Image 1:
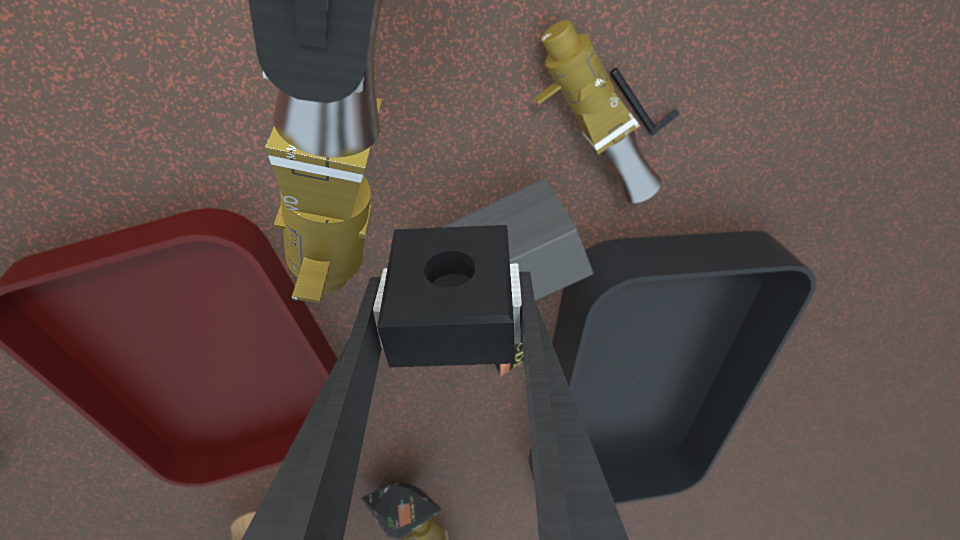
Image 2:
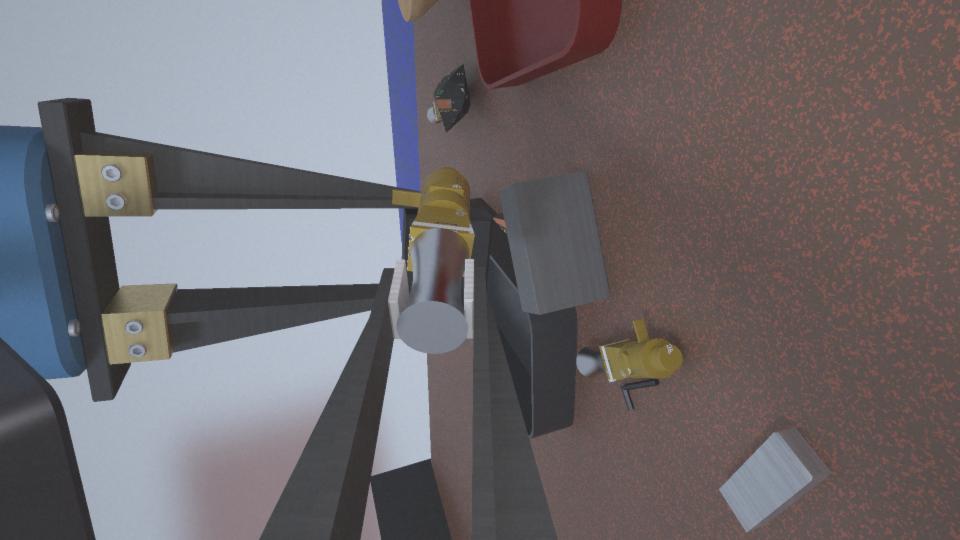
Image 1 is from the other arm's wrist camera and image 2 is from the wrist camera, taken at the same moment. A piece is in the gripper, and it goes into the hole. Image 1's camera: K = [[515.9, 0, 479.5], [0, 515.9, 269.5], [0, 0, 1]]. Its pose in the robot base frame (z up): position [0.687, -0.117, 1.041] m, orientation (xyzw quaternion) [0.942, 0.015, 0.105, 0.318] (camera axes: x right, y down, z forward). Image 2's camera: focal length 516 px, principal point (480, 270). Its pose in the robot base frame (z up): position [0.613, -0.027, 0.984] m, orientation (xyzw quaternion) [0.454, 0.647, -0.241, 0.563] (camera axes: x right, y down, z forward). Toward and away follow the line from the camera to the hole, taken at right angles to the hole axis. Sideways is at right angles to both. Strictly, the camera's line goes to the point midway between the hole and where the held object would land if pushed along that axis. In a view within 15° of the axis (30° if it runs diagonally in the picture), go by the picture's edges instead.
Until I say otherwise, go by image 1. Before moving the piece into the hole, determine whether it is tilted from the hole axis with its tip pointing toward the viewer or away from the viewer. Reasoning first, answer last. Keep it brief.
If it were straight, the piece would be seen about 48° from end-on
It's seen about 34° from end-on
Its rear end leans 48 - 34 = 14° toward the viewer, so its tip points away from the viewer
So: away
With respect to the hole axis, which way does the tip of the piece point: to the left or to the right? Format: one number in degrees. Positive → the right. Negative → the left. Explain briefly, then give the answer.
Tip at (324, 275)
30 mm back along its center line: (326, 182)
If it were straight, that would be at (282, 162)
The difference has a component of 40.5 px to the right
At about 5.66 px/mm, that's 40.5 / 5.66 = 7.2 mm
Its rear end leans asin(7.2 / 30) = 14° that way, so its tip points to the left
So: -14
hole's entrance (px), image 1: (449, 268)
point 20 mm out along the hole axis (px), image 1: (441, 198)
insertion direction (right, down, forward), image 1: [0.05, 0.71, 0.71]
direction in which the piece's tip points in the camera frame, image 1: [-0.25, 0.57, 0.79]
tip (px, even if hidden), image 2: (447, 180)
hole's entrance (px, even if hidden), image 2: (447, 256)
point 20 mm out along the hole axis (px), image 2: (456, 276)
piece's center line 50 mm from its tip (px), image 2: (438, 266)
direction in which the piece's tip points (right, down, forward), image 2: [-0.01, -0.60, 0.80]
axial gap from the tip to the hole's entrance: 1.8 mm
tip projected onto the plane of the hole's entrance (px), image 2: (446, 179)
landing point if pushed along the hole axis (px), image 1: (326, 280)
